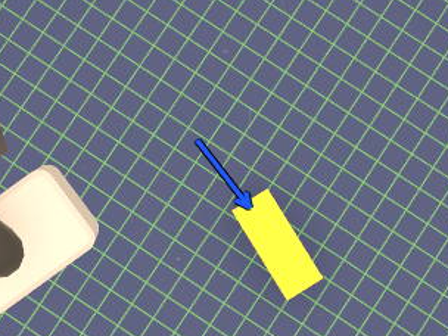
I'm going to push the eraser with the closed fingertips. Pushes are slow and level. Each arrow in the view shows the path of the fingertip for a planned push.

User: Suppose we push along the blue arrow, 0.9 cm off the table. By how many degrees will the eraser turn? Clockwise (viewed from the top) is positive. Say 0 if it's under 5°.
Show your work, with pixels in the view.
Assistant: The push goes from (198, 141) to (248, 206).
In the view, it goes mostly down.
The center of mass is at (276, 244).
The push's line passes through the center of mass.
Pushing down, through the center of mass, slides it with almost no turn.
Answer: 0
